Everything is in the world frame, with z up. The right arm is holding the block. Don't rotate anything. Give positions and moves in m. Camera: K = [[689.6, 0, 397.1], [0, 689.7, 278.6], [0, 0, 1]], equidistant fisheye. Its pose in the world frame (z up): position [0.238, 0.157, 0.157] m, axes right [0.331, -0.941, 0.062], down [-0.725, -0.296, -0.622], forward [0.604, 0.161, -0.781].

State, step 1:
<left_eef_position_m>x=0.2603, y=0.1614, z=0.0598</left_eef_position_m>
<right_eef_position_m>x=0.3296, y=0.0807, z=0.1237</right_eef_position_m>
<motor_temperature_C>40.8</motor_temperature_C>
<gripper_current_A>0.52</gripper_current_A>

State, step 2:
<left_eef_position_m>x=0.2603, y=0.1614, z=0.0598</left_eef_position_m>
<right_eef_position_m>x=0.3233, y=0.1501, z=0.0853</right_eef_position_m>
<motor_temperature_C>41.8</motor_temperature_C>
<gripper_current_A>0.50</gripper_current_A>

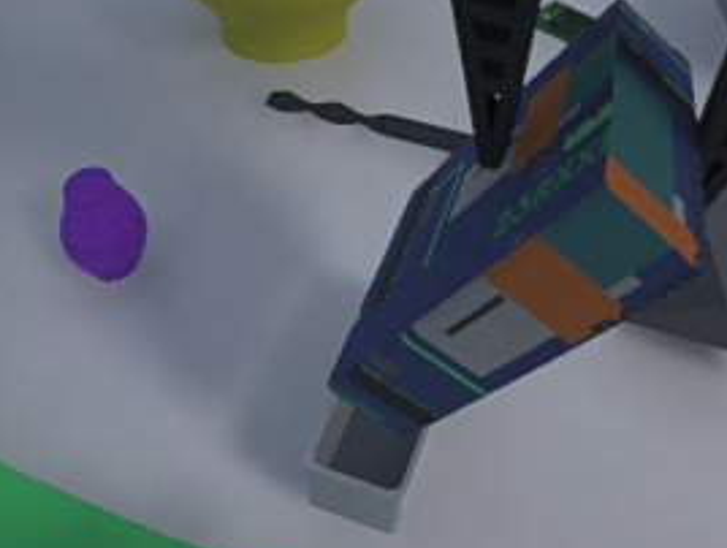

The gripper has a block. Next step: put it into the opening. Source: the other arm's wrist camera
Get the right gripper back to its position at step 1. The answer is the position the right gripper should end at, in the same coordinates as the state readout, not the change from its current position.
x=0.3296, y=0.0807, z=0.1237

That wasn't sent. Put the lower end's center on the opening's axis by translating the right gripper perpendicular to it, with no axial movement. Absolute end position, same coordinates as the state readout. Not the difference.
x=0.3222, y=0.1508, z=0.0853
